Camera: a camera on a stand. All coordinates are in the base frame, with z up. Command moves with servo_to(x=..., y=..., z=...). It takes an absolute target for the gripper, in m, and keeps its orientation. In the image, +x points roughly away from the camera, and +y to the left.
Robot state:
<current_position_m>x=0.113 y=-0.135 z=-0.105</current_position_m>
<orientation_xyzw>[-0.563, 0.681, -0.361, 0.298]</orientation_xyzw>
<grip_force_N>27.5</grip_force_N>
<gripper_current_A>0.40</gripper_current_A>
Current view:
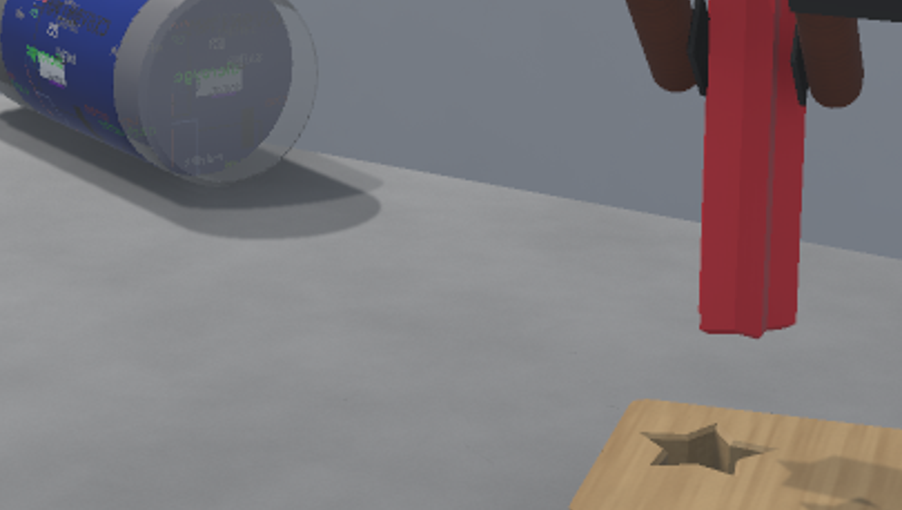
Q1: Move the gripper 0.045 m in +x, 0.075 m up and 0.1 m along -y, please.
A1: servo_to(x=0.158, y=-0.235, z=-0.030)
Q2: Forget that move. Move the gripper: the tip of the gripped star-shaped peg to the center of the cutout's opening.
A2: servo_to(x=0.114, y=-0.129, z=-0.133)
